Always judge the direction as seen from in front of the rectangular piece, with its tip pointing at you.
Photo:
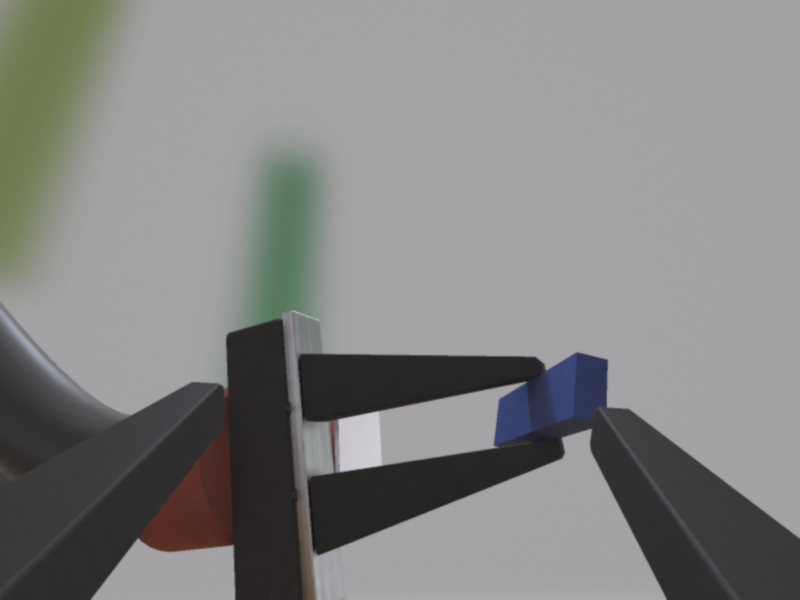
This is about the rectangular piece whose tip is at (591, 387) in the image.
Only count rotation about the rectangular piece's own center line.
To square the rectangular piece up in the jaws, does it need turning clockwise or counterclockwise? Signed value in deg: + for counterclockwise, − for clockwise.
+19.7
